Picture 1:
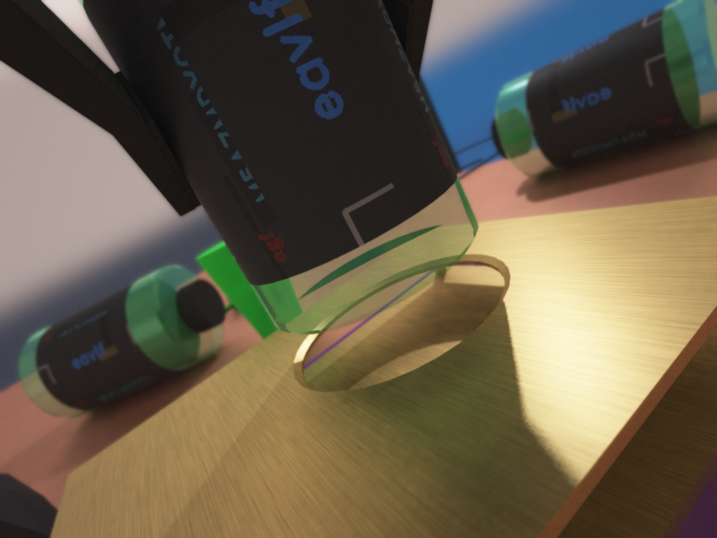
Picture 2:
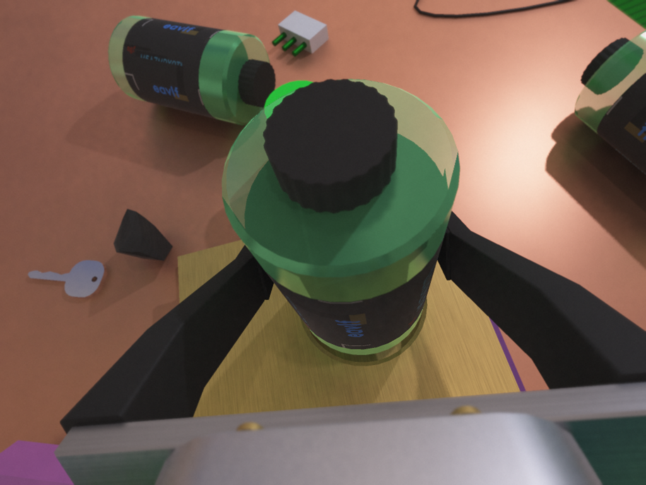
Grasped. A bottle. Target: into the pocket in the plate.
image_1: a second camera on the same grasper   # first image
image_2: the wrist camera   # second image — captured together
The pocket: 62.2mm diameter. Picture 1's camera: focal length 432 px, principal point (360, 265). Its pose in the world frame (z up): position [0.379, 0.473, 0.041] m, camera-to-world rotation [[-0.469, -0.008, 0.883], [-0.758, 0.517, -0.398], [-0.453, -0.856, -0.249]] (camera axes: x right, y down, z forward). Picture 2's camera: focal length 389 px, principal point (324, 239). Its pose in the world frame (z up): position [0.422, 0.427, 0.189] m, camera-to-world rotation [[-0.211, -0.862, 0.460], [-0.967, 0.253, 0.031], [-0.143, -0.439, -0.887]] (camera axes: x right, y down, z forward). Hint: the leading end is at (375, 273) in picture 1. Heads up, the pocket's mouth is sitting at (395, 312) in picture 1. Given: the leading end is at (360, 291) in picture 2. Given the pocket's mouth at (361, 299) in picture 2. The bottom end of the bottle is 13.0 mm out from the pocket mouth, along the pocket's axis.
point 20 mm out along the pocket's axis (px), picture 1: (363, 252)
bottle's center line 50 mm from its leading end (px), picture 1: (286, 102)
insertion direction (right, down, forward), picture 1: [0.45, 0.86, 0.25]
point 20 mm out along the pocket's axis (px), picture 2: (358, 286)
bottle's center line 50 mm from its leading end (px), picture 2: (351, 248)
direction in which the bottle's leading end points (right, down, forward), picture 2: [0.14, 0.44, 0.89]
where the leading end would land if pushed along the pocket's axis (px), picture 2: (361, 299)
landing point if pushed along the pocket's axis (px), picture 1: (395, 312)
